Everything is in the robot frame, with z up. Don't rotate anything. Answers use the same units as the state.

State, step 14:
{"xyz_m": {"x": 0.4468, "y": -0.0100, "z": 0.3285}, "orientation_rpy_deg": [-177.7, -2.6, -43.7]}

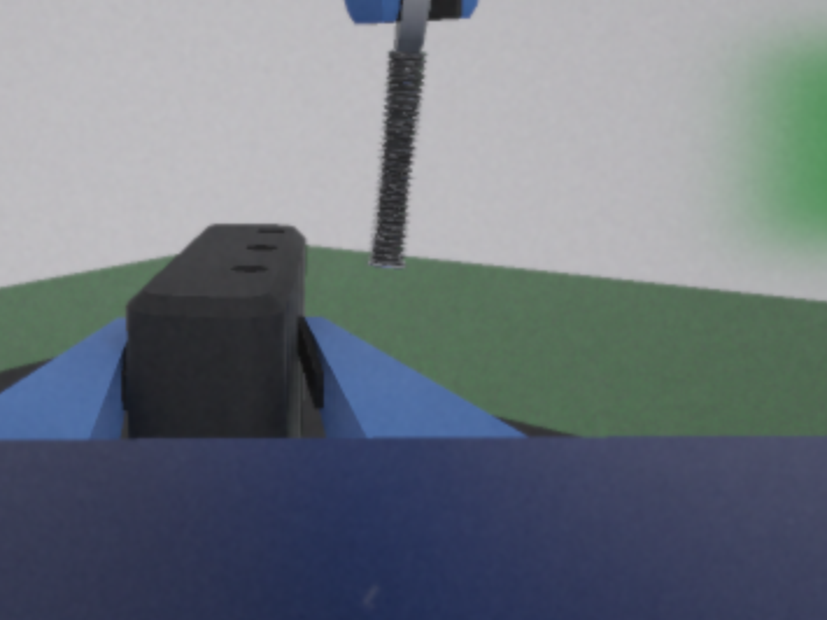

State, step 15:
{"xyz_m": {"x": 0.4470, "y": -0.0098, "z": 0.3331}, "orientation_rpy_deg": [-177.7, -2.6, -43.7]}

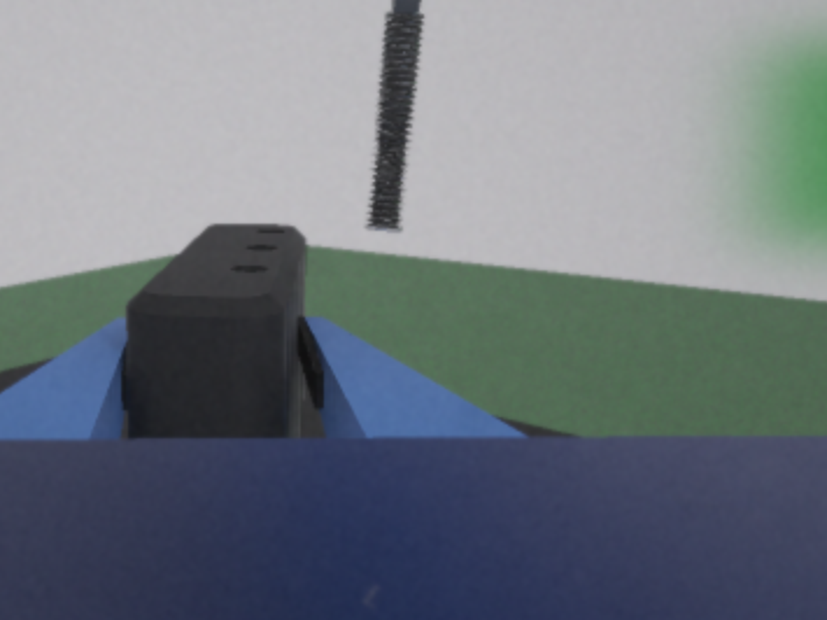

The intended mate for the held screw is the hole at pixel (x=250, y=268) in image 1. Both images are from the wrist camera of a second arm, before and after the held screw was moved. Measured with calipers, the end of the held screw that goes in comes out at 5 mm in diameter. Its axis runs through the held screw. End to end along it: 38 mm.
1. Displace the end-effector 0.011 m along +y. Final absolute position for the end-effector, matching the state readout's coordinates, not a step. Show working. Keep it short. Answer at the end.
Now at {"x": 0.4470, "y": -0.0098, "z": 0.3331}
Move by {"x": 0.0000, "y": 0.0110, "z": 0.0000}
x: 0.4470 + 0.0000 = 0.4470
y: -0.0098 + 0.0110 = 0.0012
z: 0.3331 + 0.0000 = 0.3331
Answer: {"x": 0.4470, "y": 0.0012, "z": 0.3331}

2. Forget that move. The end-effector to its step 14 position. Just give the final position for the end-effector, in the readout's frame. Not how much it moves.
{"x": 0.4468, "y": -0.0100, "z": 0.3285}
